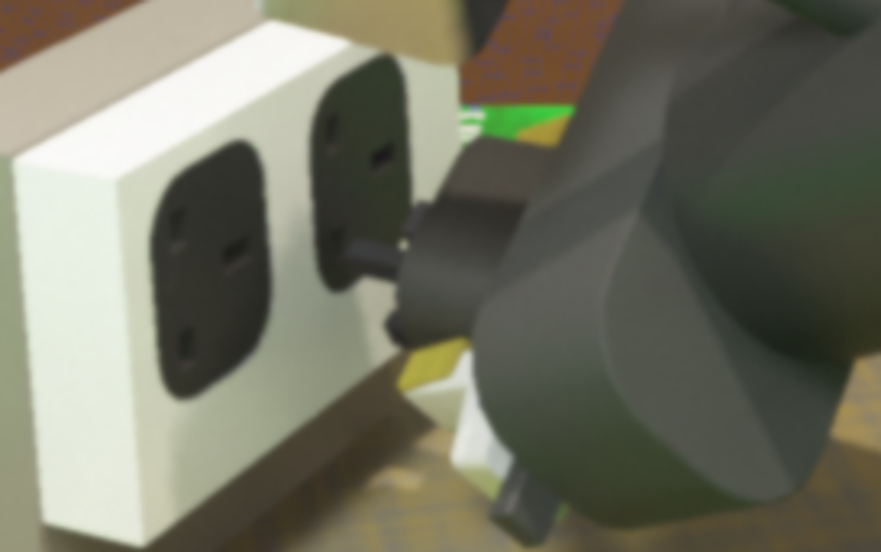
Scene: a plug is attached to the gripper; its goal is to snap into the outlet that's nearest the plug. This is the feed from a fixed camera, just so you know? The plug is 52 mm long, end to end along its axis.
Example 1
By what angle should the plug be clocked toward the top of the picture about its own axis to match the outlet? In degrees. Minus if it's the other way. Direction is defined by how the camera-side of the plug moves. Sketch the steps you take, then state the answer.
Across its tip, its midline runs from [367, 300] to [419, 204]
Matched to the outlet, that would run from [360, 273] to [425, 231]
So it's rolled about 32° toward the bottom of the picture
Final answer: 32
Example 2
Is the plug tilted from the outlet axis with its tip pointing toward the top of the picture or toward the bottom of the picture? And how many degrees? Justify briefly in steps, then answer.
Tip at [393, 252]
20 mm back along its center line: [483, 271]
If it were straight, that would be at [484, 268]
The difference has a component of 3.9 px toward the bottom of the picture
At about 5.46 px/mm, that's 3.9 / 5.46 = 0.7 mm
Its tail end leans asin(0.7 / 20) = 2° that way, so its tip points toward the top of the picture
Final answer: up, 2°
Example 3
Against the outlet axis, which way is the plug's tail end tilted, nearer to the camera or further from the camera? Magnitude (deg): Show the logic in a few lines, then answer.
Tip at [393, 252]
20 mm back along its center line: [483, 271]
If it were straight, that would be at [484, 268]
The difference has a component of 0.7 px nearer to the camera
At about 2.49 px/mm, that's 0.7 / 2.49 = 0.3 mm
Its tail end leans asin(0.3 / 20) = 1° that way, so its tip points further from the camera
Final answer: nearer, 1°
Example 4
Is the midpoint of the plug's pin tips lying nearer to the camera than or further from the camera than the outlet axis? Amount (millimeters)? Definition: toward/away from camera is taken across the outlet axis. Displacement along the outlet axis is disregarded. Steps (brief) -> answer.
Tip at [393, 252], outlet at [363, 172]
Gap along the axis ≈ 6.0 mm
Pushed straight in, it lands at [366, 247]
Its miss has a component of 15.9 px further from the camera
Scale that way ≈ 2.62 px/mm
Offset = 15.9 / 2.62 = 6.1 mm
Final answer: further, 6.1 mm
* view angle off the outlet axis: 60°
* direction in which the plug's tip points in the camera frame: [-0.85, -0.06, 0.53]
